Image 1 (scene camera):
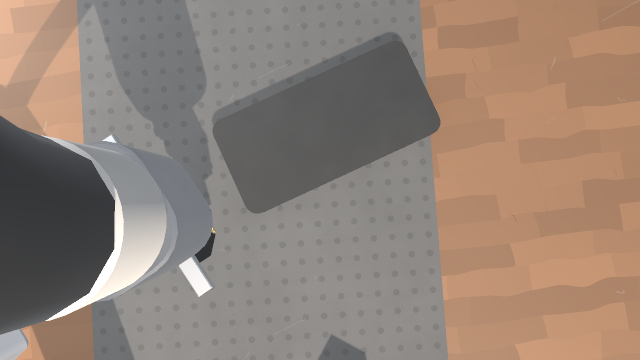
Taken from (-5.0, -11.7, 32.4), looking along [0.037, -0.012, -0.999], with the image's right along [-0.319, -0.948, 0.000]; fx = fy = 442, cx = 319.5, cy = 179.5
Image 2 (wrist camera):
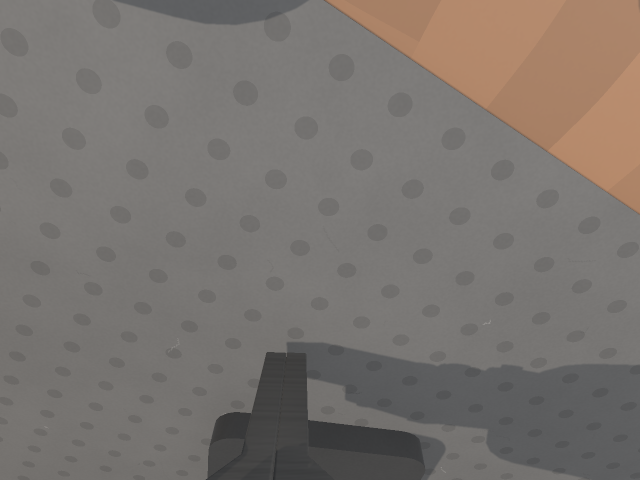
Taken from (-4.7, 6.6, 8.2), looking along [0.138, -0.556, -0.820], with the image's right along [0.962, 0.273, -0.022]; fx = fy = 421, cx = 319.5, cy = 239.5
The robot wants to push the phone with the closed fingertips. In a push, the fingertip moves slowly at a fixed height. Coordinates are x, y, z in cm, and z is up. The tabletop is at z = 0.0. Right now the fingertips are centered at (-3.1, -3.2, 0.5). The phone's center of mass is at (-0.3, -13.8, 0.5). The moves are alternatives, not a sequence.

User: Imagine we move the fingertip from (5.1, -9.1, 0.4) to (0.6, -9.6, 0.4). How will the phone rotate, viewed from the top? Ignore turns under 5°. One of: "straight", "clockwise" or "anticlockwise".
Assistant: anticlockwise

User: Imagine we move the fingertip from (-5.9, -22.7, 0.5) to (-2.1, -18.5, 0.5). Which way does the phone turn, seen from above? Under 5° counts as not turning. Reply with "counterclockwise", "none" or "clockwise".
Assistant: counterclockwise

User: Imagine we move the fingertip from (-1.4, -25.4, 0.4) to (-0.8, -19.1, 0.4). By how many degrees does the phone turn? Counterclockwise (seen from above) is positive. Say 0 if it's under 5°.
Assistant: 0
